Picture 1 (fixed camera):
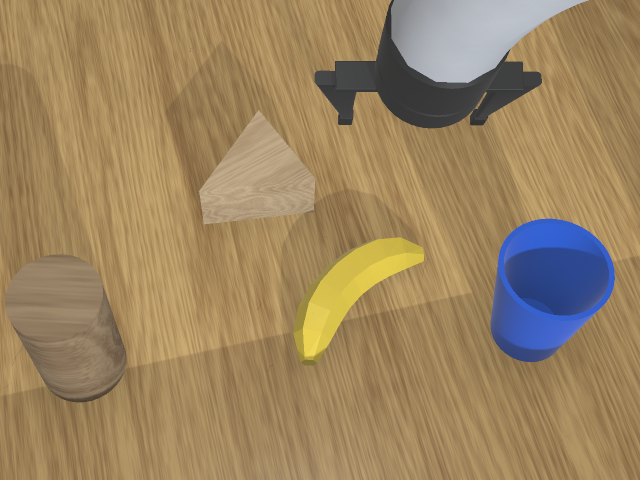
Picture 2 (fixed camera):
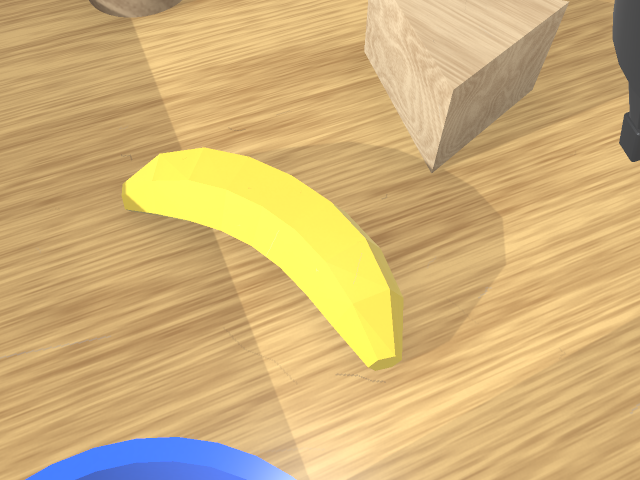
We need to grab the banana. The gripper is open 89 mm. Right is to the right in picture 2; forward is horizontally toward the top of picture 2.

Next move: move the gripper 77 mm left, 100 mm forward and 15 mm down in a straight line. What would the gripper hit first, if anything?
The triangular block
